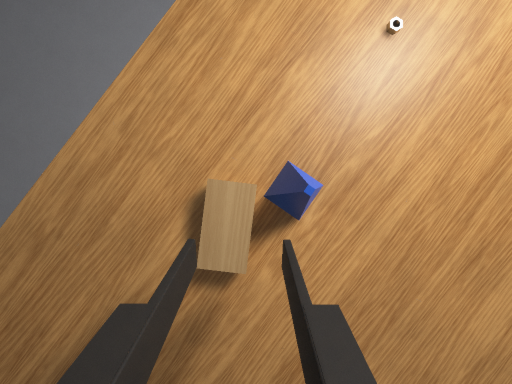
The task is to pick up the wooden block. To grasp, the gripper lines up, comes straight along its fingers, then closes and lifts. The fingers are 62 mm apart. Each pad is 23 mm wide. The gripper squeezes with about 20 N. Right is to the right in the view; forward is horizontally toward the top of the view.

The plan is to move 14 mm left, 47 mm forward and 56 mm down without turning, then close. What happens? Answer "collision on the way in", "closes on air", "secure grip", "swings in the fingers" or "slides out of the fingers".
secure grip

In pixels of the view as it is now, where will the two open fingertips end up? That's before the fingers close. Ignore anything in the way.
(197, 188) and (260, 188)

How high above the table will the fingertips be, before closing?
20 mm

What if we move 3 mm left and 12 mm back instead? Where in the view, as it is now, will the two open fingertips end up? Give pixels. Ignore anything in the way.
(192, 268) and (278, 269)

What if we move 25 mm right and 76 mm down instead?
(238, 232) and (295, 233)

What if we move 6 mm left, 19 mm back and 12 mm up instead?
(183, 286) and (276, 287)

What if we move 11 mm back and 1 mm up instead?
(196, 268) and (282, 269)
